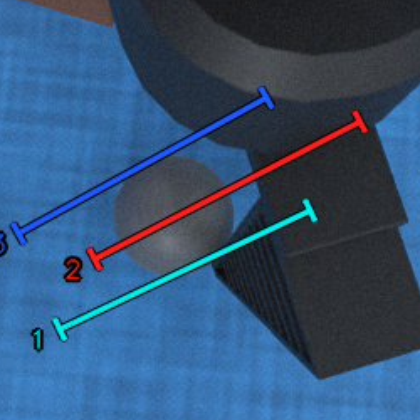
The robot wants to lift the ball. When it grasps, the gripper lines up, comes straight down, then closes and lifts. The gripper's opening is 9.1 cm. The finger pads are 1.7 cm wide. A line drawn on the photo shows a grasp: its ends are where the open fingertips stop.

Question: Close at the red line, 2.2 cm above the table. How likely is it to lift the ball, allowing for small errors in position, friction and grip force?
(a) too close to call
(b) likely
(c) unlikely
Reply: b
